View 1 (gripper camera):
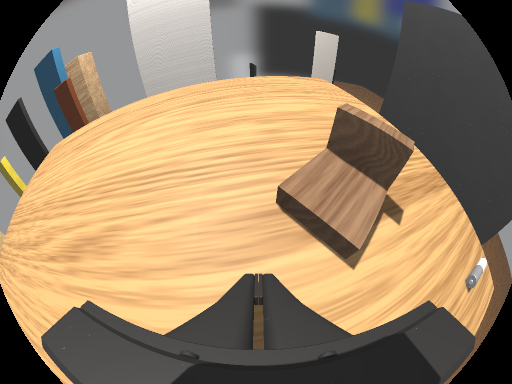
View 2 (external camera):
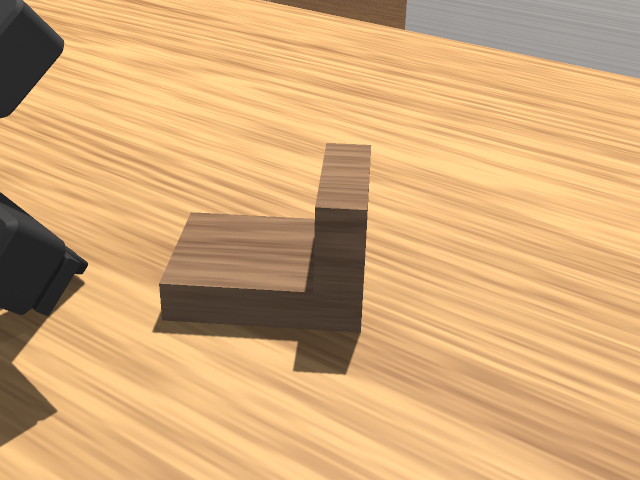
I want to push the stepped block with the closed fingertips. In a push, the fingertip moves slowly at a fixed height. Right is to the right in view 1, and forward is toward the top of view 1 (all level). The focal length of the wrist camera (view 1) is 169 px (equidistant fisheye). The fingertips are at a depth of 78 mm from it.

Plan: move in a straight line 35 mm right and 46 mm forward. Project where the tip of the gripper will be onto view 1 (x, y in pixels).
[311, 202]

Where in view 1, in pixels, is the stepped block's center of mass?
[352, 172]

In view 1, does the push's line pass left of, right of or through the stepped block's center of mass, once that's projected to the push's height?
Left of it

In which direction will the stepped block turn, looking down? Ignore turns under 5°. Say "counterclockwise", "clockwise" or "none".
clockwise
